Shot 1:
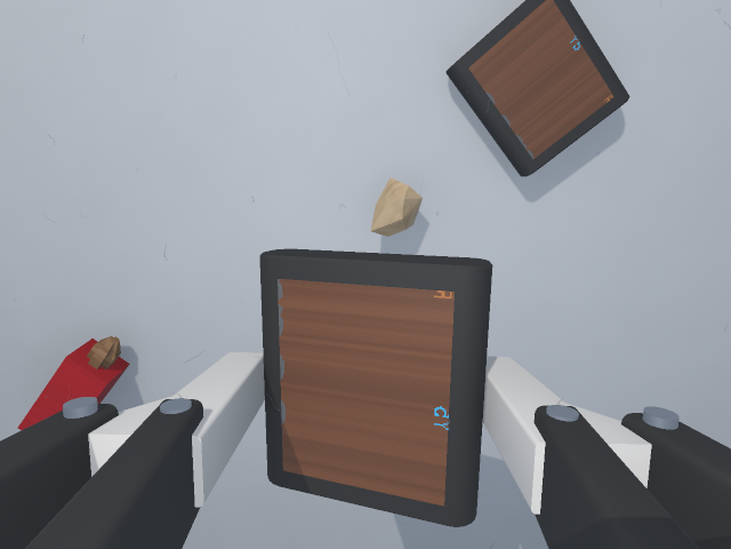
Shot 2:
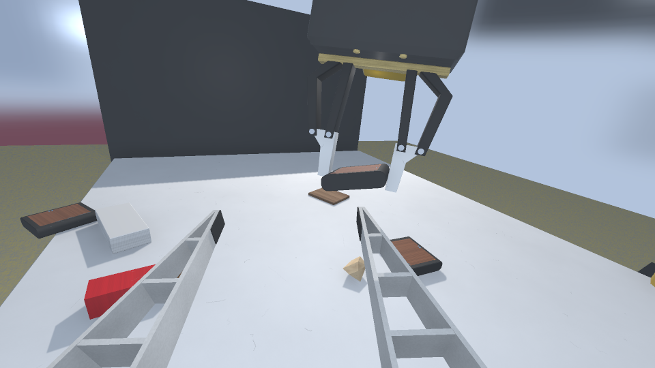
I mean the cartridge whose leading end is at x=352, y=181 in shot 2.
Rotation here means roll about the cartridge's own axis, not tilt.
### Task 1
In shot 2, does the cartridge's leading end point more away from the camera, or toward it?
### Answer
Toward
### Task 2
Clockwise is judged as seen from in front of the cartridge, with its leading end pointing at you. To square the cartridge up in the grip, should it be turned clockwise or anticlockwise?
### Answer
Clockwise
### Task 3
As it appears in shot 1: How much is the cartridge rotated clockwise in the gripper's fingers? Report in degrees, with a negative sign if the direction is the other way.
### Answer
17
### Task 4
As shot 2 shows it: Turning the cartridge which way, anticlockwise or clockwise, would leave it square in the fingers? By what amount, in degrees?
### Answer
Clockwise, 17°
